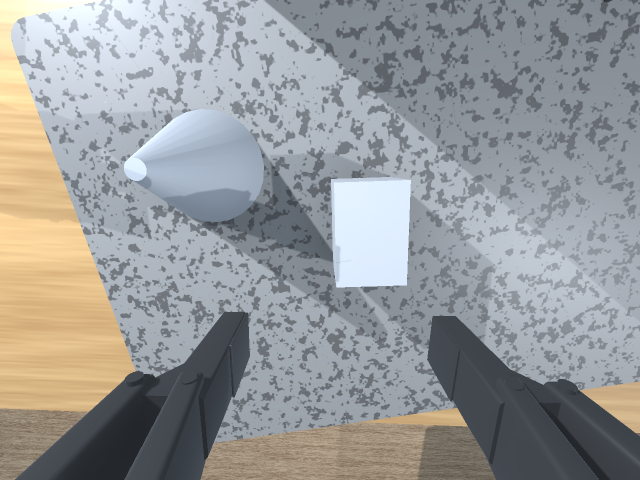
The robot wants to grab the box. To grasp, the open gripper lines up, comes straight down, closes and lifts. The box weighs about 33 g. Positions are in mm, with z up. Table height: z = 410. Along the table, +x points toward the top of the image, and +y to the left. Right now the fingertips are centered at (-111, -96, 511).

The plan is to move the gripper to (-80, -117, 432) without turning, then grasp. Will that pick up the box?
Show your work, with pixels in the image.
Open fingertips: (305, 228) and (423, 230)
Their height above the table: 22 mm
Way in: clear.
The fingers overlap it by 26 mm from their tips.
Width at the pads: 43 mm
Once gripped, the pads press on it head-on.
Weight: about 33 g
Center of mass: (365, 227), 2 mm horizontally from the middle of where it's gripped
The pads can hold that.
Answer: Yes
